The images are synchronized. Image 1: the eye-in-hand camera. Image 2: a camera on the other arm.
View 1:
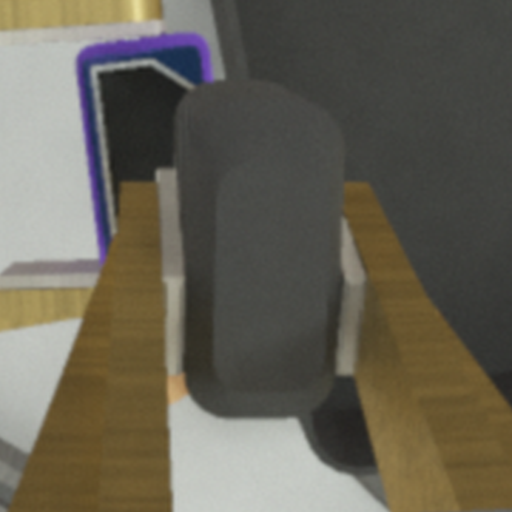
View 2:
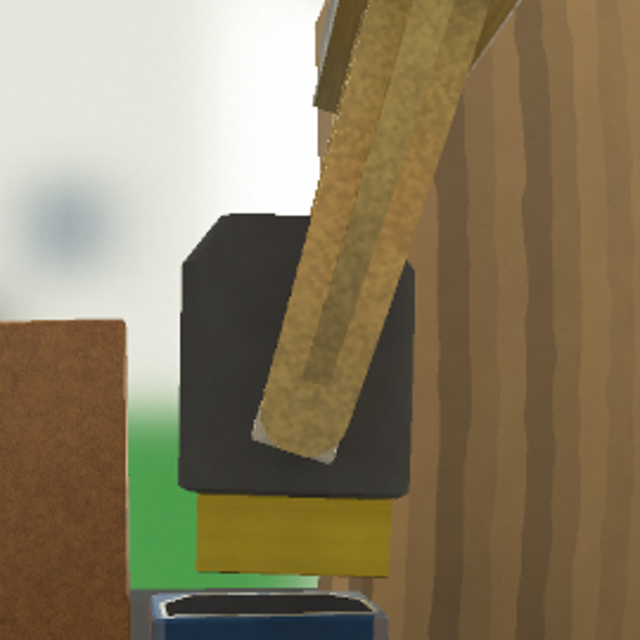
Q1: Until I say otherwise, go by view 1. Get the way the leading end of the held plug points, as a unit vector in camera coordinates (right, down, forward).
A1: [0.03, -0.04, 1.00]

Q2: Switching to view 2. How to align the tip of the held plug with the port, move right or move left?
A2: Left

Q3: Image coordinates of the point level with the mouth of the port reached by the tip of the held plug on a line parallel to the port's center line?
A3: [290, 589]

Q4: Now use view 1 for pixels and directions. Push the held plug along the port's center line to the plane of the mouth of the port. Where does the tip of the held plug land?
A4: [227, 193]

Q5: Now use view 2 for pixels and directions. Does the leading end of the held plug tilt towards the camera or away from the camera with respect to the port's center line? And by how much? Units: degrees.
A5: Towards, 1°

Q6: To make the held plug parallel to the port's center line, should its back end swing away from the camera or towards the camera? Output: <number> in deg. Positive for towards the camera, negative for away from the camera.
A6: 1

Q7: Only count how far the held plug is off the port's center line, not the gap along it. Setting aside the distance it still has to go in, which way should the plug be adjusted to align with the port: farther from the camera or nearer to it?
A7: Nearer

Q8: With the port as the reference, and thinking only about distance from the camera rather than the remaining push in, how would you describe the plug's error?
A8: Further from the camera than the target

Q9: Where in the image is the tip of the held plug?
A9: [290, 568]

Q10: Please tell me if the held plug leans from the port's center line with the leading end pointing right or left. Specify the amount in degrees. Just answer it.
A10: Left, 1°

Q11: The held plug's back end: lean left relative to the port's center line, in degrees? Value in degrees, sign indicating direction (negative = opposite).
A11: -1

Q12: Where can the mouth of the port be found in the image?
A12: [265, 604]

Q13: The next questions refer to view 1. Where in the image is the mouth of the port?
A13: [154, 165]

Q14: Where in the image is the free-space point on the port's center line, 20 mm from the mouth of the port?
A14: [154, 187]

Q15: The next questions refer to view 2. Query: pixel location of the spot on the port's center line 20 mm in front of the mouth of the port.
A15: [267, 430]

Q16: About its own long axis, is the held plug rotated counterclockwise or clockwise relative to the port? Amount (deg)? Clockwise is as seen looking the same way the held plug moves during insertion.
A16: Clockwise, 7°

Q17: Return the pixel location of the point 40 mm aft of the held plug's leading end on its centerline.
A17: [298, 243]

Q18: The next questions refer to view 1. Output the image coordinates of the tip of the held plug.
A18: [228, 196]

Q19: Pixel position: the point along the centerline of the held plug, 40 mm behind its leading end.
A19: [267, 272]

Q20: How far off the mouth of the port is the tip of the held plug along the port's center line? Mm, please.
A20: 3 mm
